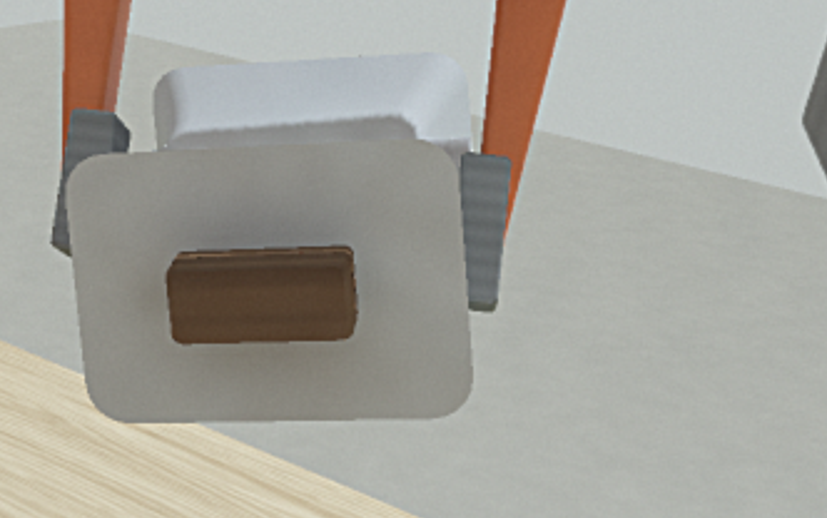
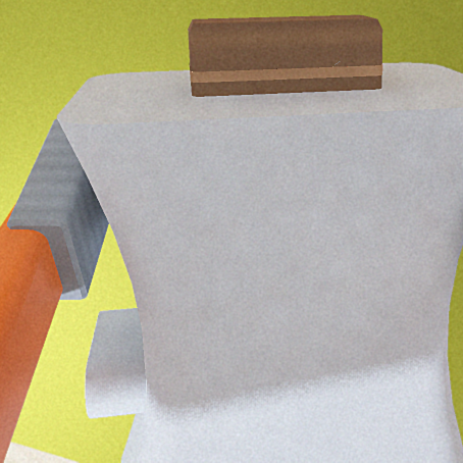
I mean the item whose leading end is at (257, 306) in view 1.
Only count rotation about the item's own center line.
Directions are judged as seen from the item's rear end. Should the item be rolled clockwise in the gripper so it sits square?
No

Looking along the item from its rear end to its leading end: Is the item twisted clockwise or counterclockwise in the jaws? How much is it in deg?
Clockwise, 9°

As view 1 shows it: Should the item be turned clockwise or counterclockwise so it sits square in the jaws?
Clockwise
